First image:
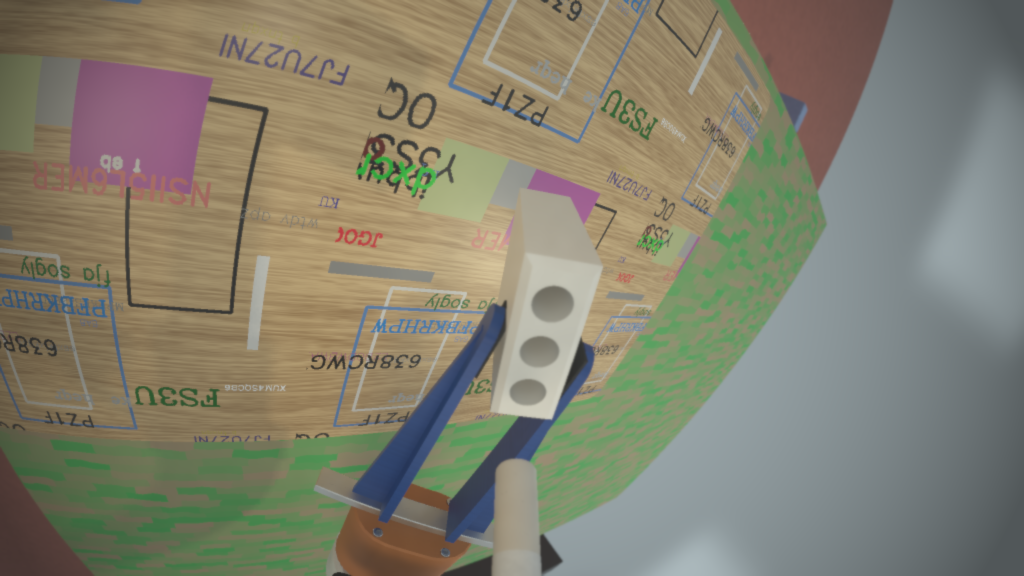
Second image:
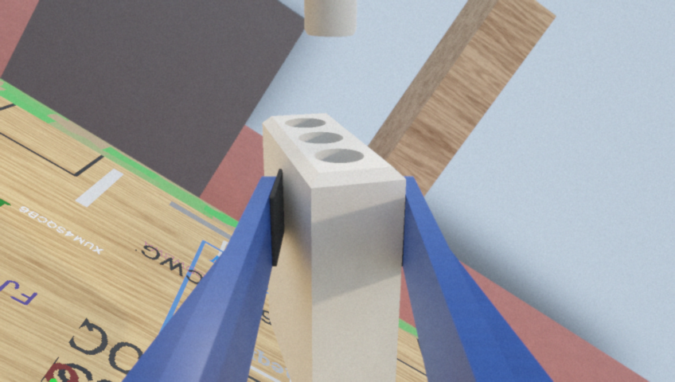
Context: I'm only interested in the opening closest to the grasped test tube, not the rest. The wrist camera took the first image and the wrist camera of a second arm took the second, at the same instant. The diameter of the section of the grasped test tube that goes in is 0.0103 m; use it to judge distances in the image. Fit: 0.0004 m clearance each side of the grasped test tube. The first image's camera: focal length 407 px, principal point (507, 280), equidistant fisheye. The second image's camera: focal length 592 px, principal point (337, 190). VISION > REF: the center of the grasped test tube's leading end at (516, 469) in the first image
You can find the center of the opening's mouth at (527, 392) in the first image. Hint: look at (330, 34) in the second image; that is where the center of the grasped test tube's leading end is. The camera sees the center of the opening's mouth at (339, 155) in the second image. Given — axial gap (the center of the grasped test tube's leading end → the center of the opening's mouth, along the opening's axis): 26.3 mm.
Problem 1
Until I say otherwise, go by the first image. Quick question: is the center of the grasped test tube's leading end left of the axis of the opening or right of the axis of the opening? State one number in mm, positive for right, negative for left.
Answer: -3.8
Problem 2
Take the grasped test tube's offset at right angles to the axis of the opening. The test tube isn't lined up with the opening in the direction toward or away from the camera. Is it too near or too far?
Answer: Too far
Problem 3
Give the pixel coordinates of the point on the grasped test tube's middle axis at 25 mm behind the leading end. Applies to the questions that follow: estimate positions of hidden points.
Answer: (516, 557)
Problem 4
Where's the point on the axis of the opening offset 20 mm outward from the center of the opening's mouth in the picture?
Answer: (530, 444)
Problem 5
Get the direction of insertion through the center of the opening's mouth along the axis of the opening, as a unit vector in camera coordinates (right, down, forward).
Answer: [0.01, -0.46, 0.89]
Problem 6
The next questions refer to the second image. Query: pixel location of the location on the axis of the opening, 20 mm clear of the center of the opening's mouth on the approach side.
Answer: (340, 63)
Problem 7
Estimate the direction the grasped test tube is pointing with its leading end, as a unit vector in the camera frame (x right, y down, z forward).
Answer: [-0.02, 0.93, 0.36]
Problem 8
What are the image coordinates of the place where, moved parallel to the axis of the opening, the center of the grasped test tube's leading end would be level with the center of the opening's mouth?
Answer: (329, 161)
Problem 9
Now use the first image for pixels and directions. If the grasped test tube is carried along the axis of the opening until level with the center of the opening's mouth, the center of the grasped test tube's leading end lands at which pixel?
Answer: (515, 399)
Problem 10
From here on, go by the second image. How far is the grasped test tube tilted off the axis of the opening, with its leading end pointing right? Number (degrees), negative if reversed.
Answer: 0
